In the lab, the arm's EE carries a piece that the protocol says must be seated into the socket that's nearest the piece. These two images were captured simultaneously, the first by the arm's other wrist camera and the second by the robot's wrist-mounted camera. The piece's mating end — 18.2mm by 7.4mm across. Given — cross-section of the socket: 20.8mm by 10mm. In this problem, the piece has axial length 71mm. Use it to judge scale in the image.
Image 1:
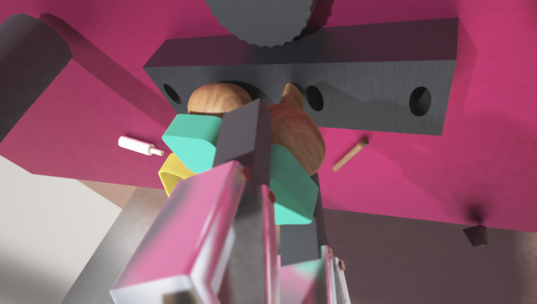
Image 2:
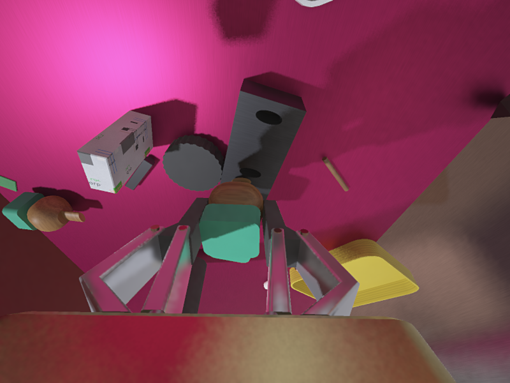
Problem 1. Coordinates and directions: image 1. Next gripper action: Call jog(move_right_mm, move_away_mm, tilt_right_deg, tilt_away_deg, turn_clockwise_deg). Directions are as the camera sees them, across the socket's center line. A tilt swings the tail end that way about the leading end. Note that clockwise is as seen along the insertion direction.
jog(11.2, 1.1, -4, 4, 16)
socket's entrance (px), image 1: [314, 98]
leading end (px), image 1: [295, 94]
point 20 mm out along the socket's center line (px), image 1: [305, 124]
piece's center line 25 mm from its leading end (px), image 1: [285, 126]
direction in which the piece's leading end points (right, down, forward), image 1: [0.26, -0.78, 0.57]
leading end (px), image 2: [241, 180]
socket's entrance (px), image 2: [250, 172]
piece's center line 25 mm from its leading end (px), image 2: [238, 197]
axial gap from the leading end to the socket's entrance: 3 mm
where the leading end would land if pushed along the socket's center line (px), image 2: [241, 178]
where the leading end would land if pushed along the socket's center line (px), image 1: [297, 90]
